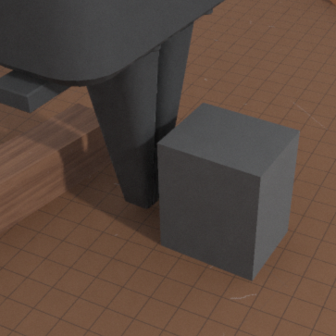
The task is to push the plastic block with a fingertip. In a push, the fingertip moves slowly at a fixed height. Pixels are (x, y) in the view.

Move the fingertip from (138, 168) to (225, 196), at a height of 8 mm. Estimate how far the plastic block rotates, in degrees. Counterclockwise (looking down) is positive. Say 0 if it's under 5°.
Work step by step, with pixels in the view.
In the view, it goes mostly right.
The center of mass is at (227, 190). Projected to the push's height, it's at (225, 223).
The push's line passes above the center of mass.
Pushing right, above the center of mass, turns it clockwise.
Answer: -16
